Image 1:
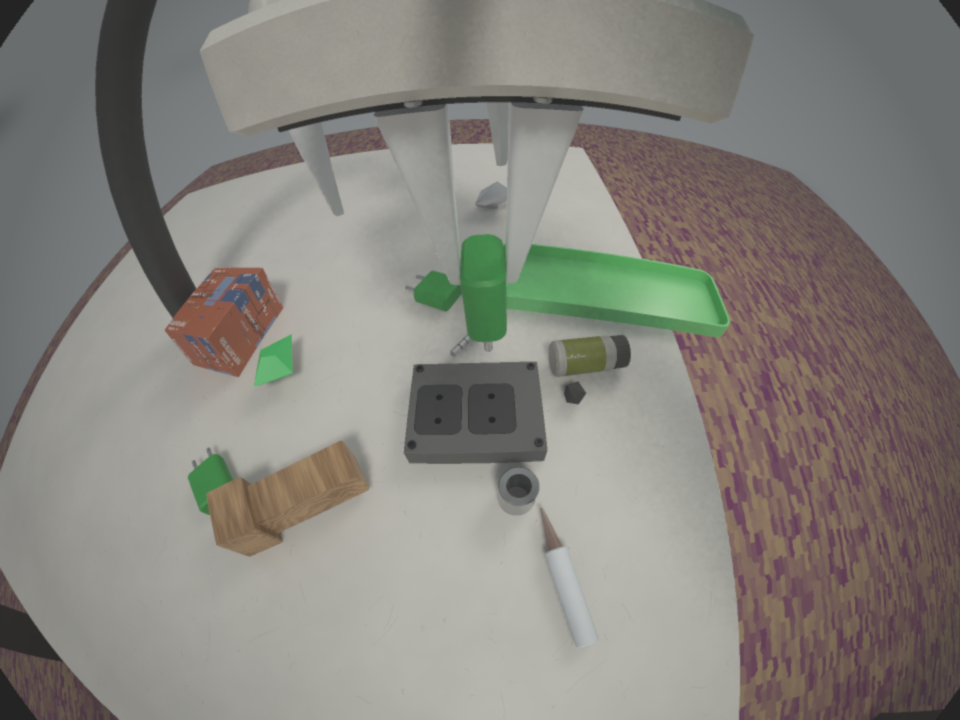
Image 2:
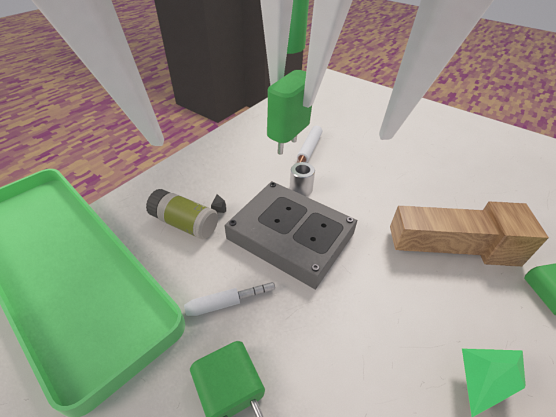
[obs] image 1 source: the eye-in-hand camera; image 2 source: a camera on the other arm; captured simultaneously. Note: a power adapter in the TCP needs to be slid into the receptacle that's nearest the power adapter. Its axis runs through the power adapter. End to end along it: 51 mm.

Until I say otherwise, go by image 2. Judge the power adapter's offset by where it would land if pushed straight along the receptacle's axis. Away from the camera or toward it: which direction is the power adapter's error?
Toward the camera.
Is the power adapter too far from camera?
No
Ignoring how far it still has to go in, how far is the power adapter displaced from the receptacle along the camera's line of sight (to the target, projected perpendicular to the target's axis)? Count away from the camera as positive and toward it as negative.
-1 mm
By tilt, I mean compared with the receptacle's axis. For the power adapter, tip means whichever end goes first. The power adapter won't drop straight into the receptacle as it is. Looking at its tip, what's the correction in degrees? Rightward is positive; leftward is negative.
+2°
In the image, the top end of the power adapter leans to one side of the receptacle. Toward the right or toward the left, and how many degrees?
Toward the right, 2°
